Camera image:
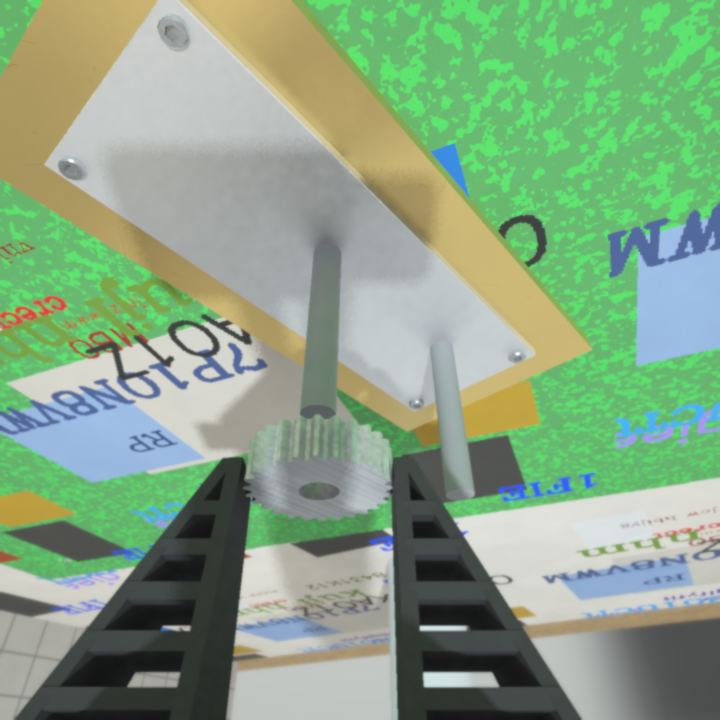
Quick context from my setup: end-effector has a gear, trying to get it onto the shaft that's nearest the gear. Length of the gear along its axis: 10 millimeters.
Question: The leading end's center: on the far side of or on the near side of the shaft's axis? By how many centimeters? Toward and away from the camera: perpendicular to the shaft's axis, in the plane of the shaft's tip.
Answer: 0.09 cm to the far side
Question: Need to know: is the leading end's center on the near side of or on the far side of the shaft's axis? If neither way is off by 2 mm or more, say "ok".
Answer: ok
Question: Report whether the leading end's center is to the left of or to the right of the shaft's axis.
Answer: Right
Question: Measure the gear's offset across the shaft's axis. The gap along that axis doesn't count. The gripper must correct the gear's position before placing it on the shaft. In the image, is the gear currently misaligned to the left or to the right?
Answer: To the right
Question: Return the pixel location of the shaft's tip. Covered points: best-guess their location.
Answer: (317, 414)
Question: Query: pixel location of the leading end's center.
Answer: (320, 453)
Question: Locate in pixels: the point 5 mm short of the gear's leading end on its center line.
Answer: (319, 472)
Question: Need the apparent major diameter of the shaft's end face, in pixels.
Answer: 36
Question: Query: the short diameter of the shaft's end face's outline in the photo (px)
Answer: 20
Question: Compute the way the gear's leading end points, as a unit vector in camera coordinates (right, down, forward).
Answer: [-0.02, -0.78, 0.63]
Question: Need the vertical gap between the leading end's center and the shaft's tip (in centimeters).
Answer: 1.00
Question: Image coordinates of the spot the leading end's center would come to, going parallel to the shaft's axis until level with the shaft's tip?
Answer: (322, 417)
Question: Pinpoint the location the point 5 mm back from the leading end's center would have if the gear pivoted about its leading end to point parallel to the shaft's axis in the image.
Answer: (319, 472)
